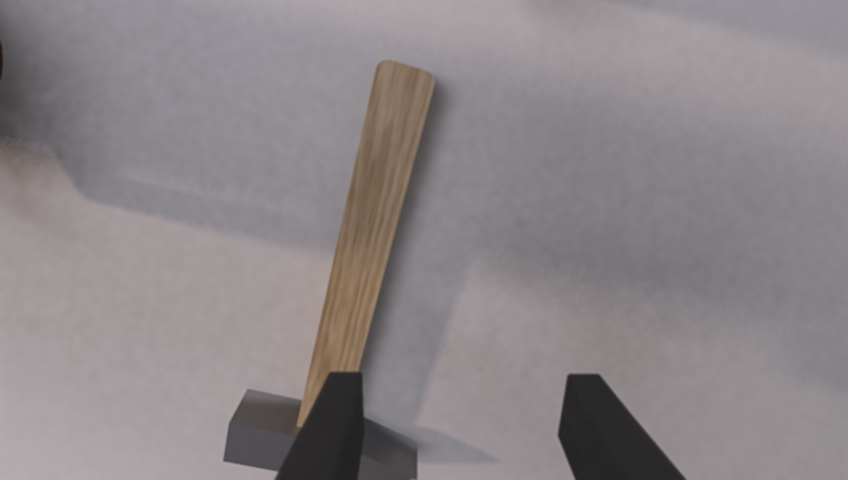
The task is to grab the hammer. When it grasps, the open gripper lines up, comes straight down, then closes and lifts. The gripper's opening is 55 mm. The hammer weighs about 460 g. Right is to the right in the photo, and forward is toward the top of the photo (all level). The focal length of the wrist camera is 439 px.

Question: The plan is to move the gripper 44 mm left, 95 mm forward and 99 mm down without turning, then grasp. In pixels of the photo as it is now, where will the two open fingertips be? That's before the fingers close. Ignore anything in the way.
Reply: (273, 48) and (407, 51)

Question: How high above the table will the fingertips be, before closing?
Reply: 4 mm

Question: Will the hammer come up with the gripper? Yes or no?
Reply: No

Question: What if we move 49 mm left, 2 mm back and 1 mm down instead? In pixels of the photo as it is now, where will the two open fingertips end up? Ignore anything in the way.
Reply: (186, 413) and (385, 414)

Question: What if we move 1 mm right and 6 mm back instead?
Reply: (368, 422) and (563, 423)

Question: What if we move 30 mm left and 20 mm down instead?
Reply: (277, 361) and (449, 362)

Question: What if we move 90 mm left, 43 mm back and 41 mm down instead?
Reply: (149, 422) and (290, 423)

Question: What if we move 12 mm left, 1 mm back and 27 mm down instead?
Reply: (337, 350) and (501, 352)

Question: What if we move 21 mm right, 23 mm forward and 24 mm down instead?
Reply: (438, 289) and (614, 291)

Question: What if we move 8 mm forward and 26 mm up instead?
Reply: (347, 459) and (603, 460)

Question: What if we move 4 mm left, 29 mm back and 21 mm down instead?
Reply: (362, 430) and (521, 431)
